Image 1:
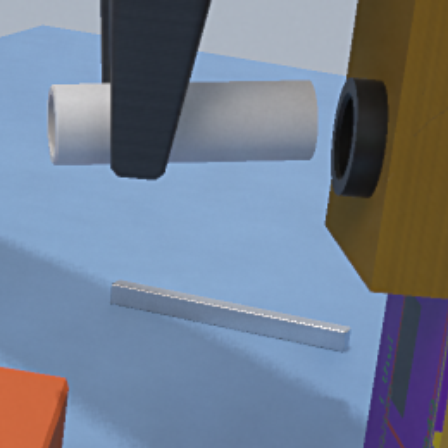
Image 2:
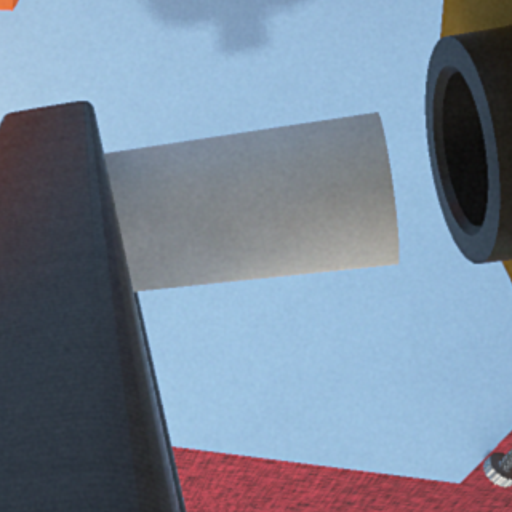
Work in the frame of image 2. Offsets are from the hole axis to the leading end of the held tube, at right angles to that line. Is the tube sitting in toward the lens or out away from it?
in

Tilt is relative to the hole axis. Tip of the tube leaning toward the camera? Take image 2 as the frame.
Yes

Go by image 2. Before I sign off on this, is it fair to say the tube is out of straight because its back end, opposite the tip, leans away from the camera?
Yes

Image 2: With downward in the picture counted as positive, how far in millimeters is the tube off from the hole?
+3.2 mm

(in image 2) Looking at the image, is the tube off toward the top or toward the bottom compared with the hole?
It's off toward the bottom of the image.
